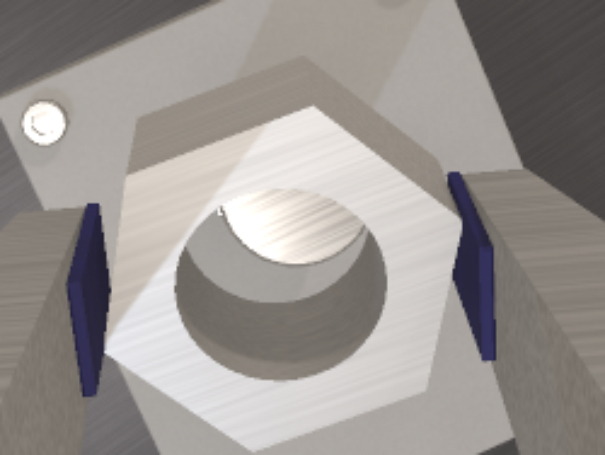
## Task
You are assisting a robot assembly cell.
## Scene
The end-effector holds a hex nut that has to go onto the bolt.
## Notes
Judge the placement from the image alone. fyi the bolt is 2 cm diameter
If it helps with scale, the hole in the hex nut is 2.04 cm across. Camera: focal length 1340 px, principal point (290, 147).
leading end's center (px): (275, 217)
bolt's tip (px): (298, 188)
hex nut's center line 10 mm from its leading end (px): (278, 256)
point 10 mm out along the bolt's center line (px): (306, 203)
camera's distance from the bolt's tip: 15.9 cm
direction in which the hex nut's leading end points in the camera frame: [-0.04, -0.34, 0.94]

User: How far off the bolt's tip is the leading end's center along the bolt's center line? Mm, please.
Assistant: Can't tell exactly when looking along the axis: probably 11 to 27 mm. A look from the side would help.
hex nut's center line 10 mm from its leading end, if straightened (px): (283, 236)
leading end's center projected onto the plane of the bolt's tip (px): (265, 195)

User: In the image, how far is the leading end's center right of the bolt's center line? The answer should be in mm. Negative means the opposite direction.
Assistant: -4

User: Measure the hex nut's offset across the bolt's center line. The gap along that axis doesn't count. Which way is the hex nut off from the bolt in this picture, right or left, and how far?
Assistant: Left, 4 mm

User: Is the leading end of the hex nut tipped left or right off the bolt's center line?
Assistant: right

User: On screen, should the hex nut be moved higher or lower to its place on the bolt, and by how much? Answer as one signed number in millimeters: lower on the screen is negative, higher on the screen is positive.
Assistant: +1 mm

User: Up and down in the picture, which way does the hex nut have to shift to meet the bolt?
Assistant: Up

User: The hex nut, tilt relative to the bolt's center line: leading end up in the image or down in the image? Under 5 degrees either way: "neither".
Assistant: up
